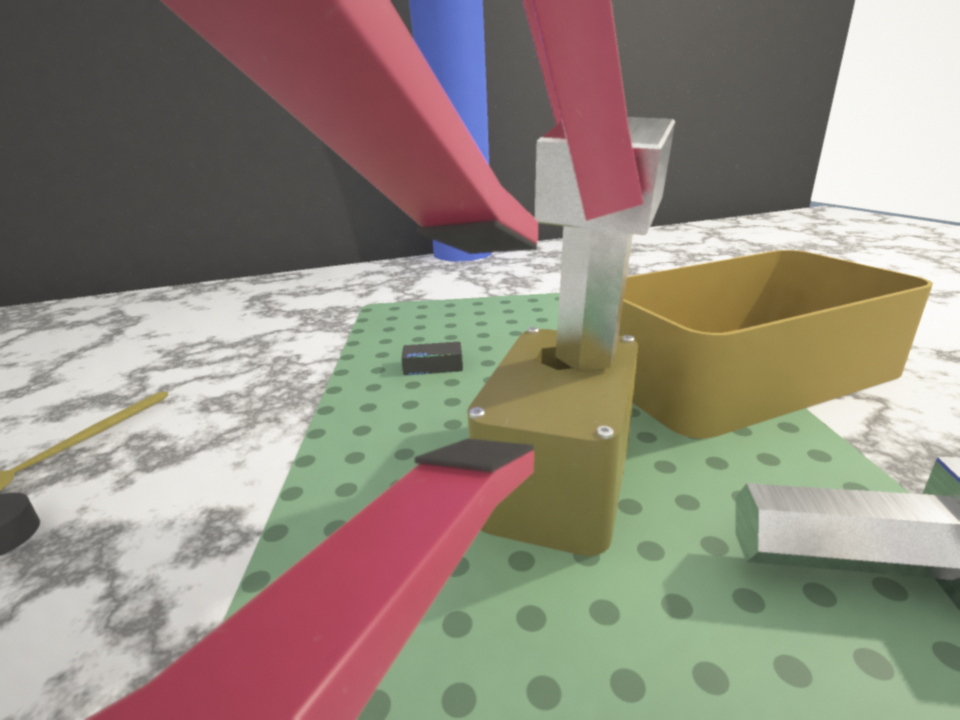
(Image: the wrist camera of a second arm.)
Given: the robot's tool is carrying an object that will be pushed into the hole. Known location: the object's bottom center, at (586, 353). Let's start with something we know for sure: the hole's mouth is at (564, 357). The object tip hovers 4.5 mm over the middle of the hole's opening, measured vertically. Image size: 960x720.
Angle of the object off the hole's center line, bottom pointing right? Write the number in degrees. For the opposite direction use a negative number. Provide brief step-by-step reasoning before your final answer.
Bottom at (586, 353)
50 mm back along its center line: (596, 255)
If it were straight, that would be at (591, 248)
The difference has a component of 4.7 px right
At about 2.4 px/mm, that's 4.7 / 2.4 = 2.0 mm
Its rear end leans asin(2.0 / 50) = 2° that way, so its bottom points left
Answer: -2
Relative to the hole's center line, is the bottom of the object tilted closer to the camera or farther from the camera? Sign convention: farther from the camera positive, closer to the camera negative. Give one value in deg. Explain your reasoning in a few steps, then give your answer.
If it were straight, the object would be seen about 65° from end-on
It's seen about 55° from end-on
Its rear end leans 65 - 55 = 10° closer to the camera, so its bottom points farther from the camera
Answer: +10
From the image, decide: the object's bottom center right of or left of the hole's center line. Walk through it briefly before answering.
Bottom at (586, 353), hole at (564, 357)
Gap along the axis ≈ 4.5 mm
Pushed straight in, it lands at (585, 362)
Its miss has a component of 21.6 px right
Scale that way ≈ 2.1 px/mm
Offset = 21.6 / 2.1 = 10.3 mm
Answer: right
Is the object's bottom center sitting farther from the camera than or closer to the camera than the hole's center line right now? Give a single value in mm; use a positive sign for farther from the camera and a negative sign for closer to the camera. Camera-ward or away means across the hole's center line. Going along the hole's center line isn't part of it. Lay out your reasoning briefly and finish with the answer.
Bottom at (586, 353), hole at (564, 357)
Gap along the axis ≈ 4.5 mm
Pushed straight in, it lands at (585, 362)
Its miss has a component of 4.3 px closer to the camera
Scale that way ≈ 0.88 px/mm
Offset = 4.3 / 0.88 = 4.9 mm
Answer: -4.9
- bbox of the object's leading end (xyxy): [556, 337, 615, 370]
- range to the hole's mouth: 25.8 cm
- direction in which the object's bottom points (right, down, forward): [0.04, 0.81, 0.59]
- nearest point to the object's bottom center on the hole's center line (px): (564, 348)
